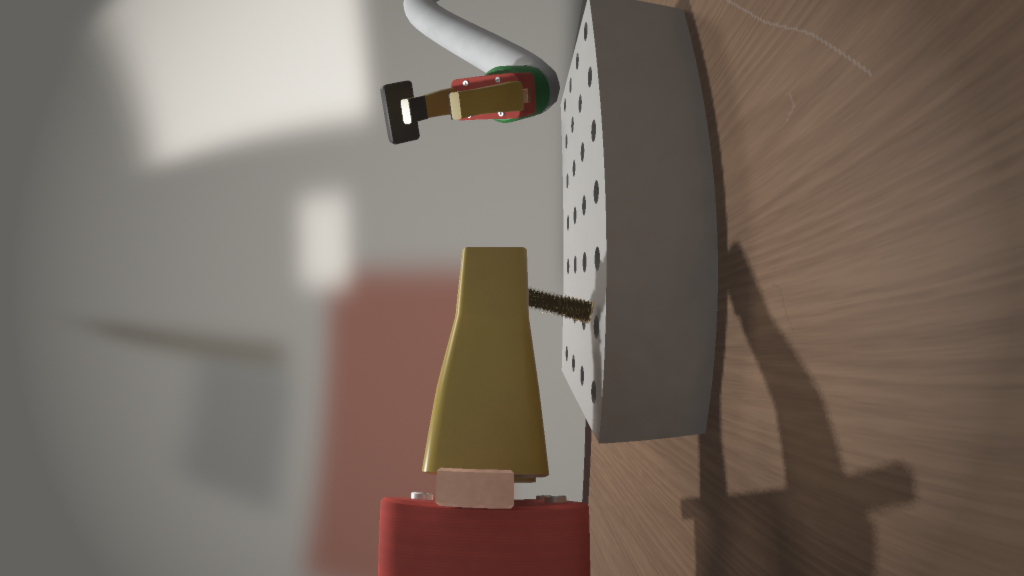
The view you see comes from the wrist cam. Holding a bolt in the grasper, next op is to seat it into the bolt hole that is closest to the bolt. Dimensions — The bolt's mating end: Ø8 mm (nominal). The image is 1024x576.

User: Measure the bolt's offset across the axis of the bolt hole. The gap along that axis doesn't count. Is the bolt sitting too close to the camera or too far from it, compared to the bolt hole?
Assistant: Too close
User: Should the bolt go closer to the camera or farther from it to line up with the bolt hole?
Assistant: Farther
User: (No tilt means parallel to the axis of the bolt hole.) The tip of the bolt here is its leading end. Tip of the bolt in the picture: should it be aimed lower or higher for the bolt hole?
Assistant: higher
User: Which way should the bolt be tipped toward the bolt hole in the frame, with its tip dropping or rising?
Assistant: rising
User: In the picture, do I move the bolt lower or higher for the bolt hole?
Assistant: Move it lower in the picture.
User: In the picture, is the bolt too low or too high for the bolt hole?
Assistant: It's too high in the picture.
